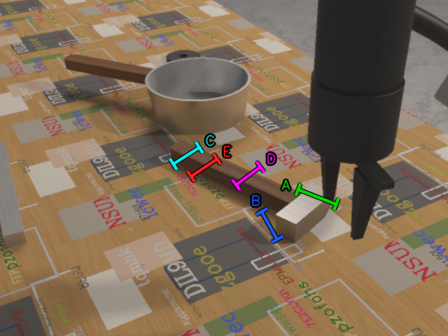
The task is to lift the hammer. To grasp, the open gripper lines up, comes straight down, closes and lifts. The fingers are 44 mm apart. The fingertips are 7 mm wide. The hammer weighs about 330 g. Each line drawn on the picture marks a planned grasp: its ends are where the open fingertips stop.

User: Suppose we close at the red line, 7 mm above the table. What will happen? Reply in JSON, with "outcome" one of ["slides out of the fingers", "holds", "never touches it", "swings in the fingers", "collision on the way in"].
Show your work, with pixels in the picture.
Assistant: Open fingertips: [191, 176] and [217, 159]
Way in: clear.
The fingers overlap it by 11 mm from their tips.
Width at the pads: 20 mm
Once gripped, the pads press on it head-on.
Weight: about 330 g
Center of mass: [298, 206], 126 mm horizontally from the middle of where it's gripped
That's more twist than the pads can resist.
Answer: {"outcome": "swings in the fingers"}
